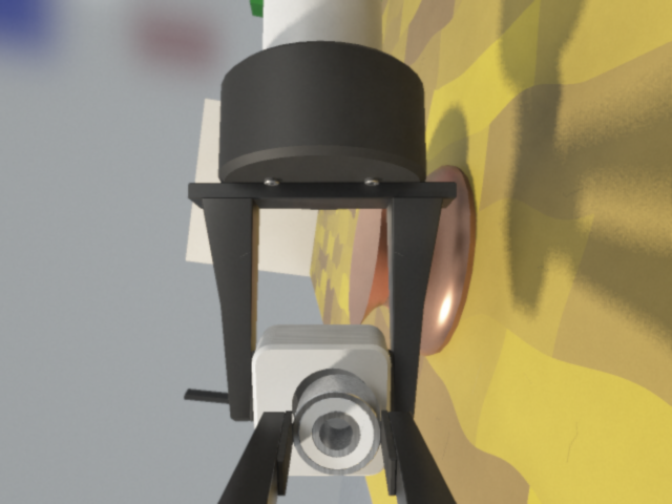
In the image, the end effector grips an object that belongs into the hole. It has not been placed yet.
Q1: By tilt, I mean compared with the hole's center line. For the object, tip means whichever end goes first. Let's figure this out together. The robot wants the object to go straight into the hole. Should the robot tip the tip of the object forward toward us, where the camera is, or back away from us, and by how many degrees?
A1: Forward toward us, 5 degrees.

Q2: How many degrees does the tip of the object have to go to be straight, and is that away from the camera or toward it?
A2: 5°, toward the camera

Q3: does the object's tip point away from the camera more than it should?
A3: yes

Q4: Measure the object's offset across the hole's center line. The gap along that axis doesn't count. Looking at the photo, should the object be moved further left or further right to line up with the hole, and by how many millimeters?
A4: Further left, 2 mm

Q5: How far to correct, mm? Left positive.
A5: 2 mm

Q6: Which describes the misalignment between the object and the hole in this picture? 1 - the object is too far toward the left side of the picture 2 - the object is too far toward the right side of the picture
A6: 2

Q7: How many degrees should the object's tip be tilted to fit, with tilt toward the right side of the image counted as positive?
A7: -4°

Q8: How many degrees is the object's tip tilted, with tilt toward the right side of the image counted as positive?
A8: 4°
